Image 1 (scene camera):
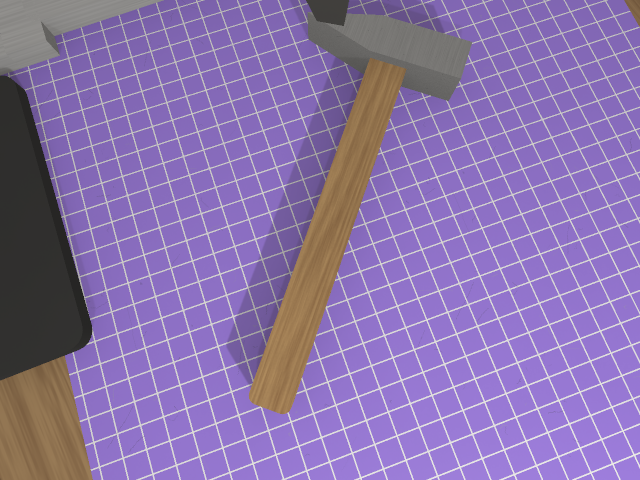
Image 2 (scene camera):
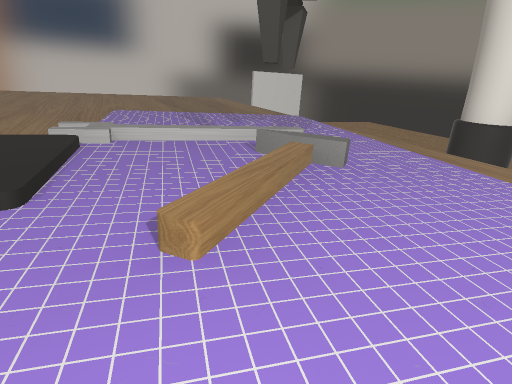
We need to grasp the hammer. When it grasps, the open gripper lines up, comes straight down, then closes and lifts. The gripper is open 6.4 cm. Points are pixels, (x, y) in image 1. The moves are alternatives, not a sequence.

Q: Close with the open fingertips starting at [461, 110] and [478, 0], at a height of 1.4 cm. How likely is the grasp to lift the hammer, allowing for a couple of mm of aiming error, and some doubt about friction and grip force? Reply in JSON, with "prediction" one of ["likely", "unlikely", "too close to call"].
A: {"prediction": "too close to call"}

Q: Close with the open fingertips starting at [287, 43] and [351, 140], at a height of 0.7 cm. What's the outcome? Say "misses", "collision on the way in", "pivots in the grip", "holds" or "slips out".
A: collision on the way in

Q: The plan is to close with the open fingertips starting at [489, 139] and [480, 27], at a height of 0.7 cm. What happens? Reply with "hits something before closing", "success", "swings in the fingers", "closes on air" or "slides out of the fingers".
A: closes on air

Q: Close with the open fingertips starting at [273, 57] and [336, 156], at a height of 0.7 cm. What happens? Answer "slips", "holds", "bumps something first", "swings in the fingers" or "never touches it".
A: bumps something first
